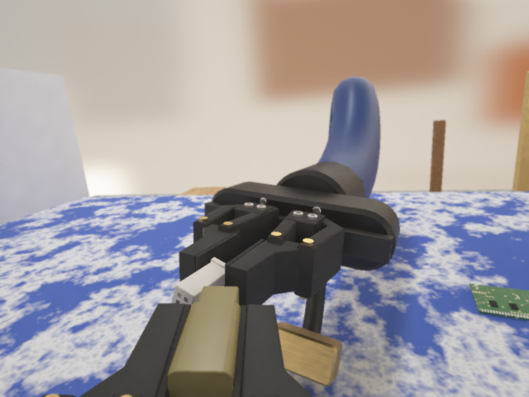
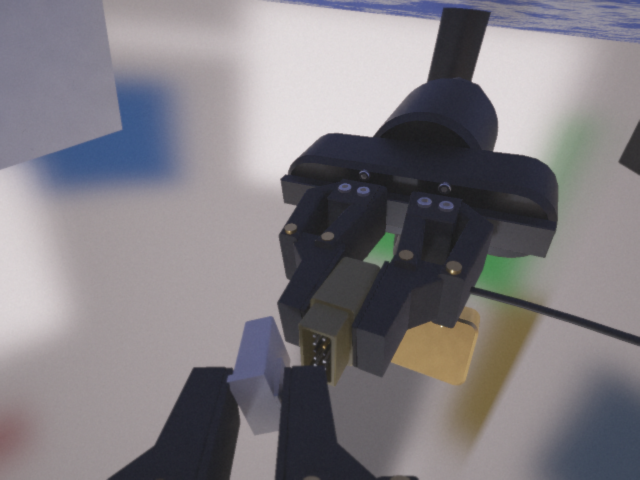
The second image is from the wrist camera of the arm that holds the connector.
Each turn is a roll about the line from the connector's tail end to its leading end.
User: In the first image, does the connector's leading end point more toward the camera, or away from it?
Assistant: toward
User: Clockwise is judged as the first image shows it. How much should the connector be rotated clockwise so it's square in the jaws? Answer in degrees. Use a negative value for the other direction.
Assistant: -15
